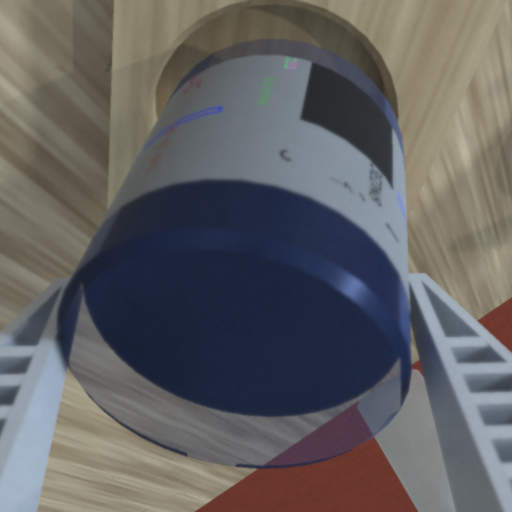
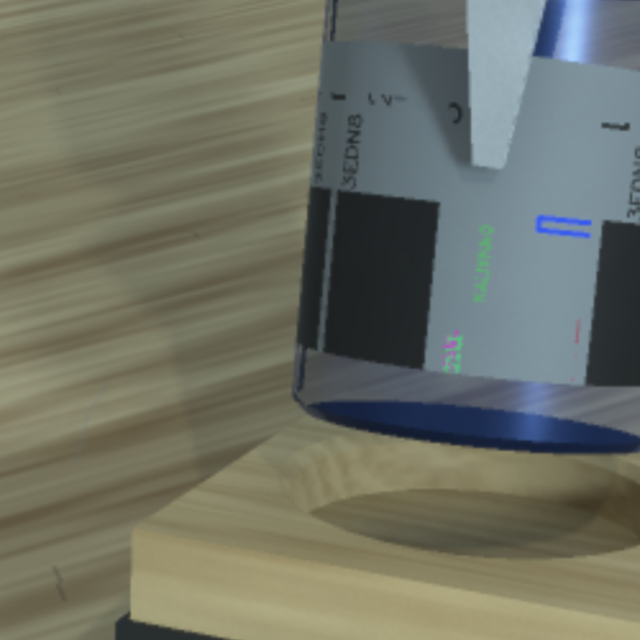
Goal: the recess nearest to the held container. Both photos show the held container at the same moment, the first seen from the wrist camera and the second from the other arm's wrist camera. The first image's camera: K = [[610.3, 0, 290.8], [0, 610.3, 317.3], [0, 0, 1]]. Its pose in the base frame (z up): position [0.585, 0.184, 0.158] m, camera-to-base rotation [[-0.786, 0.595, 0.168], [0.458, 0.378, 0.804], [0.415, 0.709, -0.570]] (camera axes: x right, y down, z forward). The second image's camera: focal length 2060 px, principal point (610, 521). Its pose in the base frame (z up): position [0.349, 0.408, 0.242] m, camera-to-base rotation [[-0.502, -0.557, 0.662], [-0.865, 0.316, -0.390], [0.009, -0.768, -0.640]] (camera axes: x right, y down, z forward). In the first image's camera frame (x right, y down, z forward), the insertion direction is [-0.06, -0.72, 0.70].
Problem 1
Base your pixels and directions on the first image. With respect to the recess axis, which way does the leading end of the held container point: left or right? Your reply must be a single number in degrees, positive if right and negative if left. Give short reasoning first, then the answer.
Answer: Leading end at (281, 159)
50 mm back along its center line: (250, 293)
If it were straight, that would be at (294, 296)
The difference has a component of 44.1 px left
At about 5.12 px/mm, that's 44.1 / 5.12 = 8.6 mm
Its back end leans asin(8.6 / 50) = 10° that way, so its leading end points right
So: 10

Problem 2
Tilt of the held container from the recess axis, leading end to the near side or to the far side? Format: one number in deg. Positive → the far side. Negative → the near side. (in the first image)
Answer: 1

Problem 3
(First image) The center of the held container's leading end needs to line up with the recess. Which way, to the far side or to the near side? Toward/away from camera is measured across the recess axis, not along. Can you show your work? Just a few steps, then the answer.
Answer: The first image: leading end at (281, 159), recess at (272, 133)
The second image: leading end at (479, 426), recess at (482, 487)
Let g be the gap along the axis, d the offset away from the first image's camera, and s the offset to the right in the first image
s ≈ 1.7 mm
In the first image it looks 6.4 mm out along the axis: 0.49 g + 0.87 d - 0.01 s = 6.4
In the second image it looks 9.9 mm out along the axis: 0.95 g - 0.01 d - 0.31 s = 9.9
Solving: g = 11.0 mm, d = 1.2 mm
So: Near side
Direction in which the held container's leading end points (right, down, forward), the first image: [0.11, -0.71, 0.70]
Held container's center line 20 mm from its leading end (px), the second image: (492, 302)
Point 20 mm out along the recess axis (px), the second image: (492, 370)
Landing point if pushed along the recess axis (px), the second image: (474, 490)
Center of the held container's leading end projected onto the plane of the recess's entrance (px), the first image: (279, 137)

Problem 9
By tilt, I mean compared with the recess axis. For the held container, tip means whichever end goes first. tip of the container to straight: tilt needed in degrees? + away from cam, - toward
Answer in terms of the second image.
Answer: +10°

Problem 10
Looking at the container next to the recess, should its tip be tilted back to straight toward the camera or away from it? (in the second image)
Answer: Its tip should be tilted back away from the camera.
